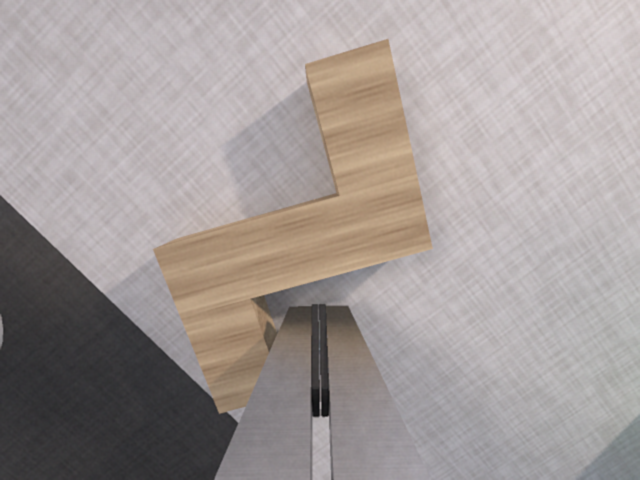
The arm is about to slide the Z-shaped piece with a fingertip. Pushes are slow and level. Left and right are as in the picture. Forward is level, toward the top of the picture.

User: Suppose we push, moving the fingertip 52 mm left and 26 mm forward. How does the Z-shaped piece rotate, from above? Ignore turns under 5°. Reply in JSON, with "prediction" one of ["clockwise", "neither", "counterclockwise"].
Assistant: {"prediction": "clockwise"}

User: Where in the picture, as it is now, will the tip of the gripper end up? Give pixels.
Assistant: (174, 253)

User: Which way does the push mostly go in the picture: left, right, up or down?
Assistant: left

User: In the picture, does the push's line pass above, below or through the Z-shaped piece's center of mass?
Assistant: Below it
